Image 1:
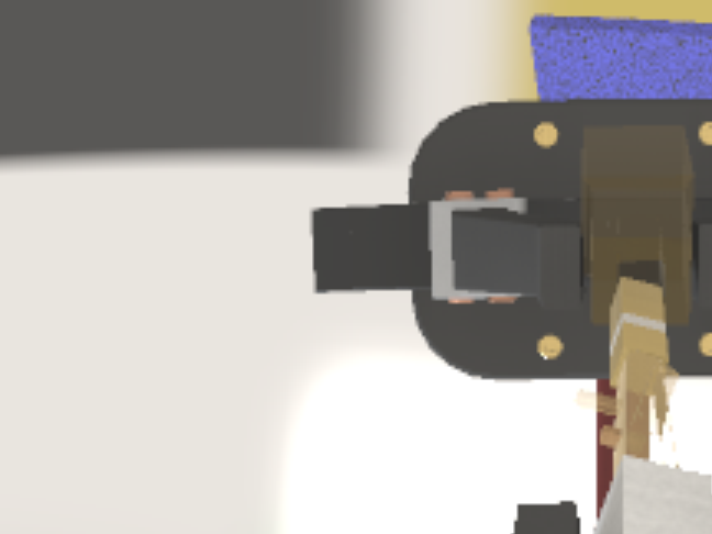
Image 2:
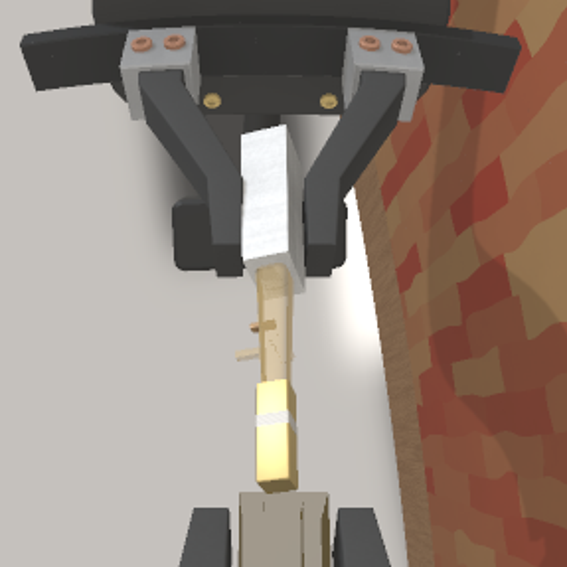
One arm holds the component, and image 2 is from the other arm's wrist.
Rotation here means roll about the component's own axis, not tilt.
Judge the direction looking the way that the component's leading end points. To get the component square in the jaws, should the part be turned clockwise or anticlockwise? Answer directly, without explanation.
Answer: Anticlockwise
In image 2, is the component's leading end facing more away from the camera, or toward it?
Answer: Toward
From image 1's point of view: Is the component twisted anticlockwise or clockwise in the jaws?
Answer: Clockwise
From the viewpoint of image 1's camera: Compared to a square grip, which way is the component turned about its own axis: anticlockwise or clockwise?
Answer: Clockwise
